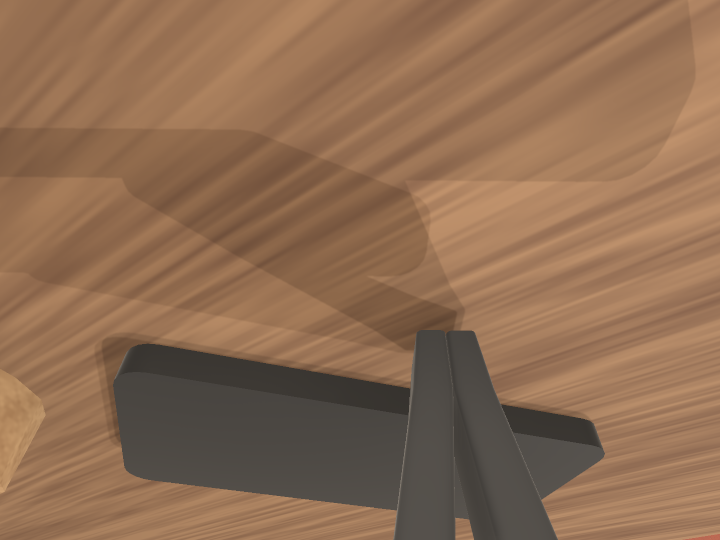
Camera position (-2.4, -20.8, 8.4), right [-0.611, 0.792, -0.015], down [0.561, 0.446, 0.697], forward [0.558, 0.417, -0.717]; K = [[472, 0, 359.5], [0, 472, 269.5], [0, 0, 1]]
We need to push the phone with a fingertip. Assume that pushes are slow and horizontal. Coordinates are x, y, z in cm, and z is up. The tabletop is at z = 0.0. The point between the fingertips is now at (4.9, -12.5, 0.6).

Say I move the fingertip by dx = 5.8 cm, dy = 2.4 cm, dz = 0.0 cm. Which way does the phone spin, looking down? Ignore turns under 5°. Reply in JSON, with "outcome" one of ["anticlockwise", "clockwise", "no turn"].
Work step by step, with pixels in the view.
The push goes from (442, 352) to (377, 450).
In the view, it goes mostly down.
The center of mass is at (355, 451).
The push's line passes right of the center of mass.
Pushing down, right of the center of mass, turns it clockwise.
Answer: {"outcome": "clockwise"}
